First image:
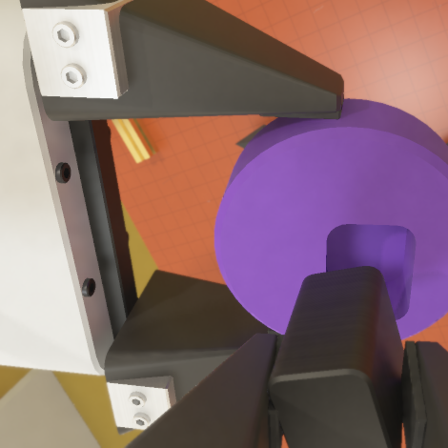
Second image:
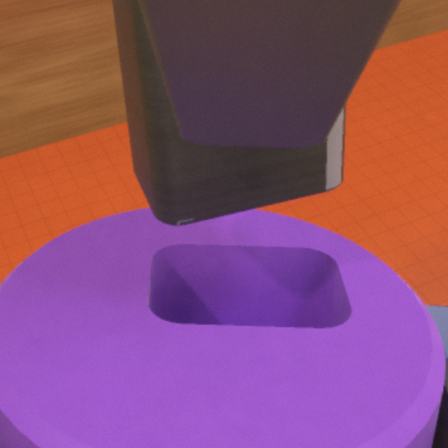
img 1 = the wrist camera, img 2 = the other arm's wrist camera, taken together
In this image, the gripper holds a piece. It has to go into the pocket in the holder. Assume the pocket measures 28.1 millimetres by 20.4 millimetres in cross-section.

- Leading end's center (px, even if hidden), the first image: (353, 319)
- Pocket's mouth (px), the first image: (368, 275)
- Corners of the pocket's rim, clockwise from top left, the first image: (326, 223), (418, 226), (407, 322), (324, 318)
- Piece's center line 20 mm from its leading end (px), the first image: (342, 386)
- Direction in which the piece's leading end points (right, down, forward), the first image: [0.21, -0.39, 0.90]
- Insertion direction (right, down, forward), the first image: [0.08, -0.48, 0.88]
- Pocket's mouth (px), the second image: (246, 282)
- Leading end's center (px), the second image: (235, 175)
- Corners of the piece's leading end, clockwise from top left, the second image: (133, 164), (294, 129), (346, 187), (164, 230)
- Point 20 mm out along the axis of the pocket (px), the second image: (254, 156)
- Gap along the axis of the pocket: 19 mm
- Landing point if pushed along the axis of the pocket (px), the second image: (228, 298)
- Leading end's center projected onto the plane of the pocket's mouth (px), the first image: (352, 264)
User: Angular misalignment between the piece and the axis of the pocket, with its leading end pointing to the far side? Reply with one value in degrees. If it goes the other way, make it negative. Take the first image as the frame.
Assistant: 6
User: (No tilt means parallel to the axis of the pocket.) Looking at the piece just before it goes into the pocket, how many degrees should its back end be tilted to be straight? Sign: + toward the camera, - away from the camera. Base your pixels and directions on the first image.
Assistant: -6°
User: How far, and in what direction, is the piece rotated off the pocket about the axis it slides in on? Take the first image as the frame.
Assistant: 17 degrees counterclockwise
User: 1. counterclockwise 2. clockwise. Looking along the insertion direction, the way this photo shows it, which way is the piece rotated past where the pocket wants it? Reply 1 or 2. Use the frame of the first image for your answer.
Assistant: 1
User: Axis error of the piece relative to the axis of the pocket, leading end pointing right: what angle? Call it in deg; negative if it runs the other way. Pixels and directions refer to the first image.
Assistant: 7
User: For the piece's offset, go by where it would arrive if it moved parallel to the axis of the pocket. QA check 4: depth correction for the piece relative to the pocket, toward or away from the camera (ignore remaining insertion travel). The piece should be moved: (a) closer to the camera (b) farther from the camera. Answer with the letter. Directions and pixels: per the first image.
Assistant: b
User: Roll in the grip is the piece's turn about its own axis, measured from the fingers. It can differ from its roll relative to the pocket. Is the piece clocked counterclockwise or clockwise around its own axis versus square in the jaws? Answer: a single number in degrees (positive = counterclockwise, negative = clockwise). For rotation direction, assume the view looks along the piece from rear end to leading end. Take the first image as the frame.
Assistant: 17
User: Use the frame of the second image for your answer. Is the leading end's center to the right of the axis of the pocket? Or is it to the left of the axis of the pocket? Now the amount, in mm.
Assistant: 2 mm left
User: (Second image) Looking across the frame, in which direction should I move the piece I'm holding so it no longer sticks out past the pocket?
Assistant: To the right.
